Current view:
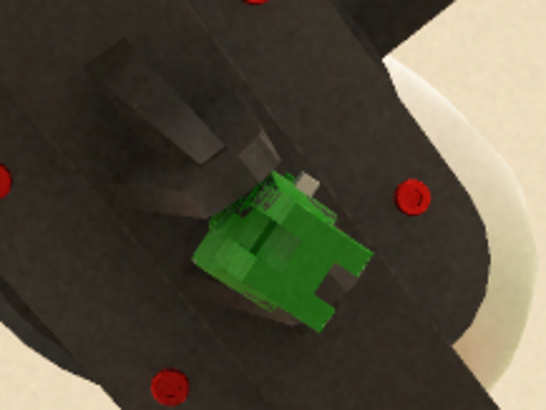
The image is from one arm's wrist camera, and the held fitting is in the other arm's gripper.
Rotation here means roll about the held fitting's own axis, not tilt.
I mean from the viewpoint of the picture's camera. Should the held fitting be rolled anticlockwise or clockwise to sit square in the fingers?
clockwise
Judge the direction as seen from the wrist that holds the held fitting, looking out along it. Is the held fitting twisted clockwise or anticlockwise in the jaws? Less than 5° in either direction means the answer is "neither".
clockwise
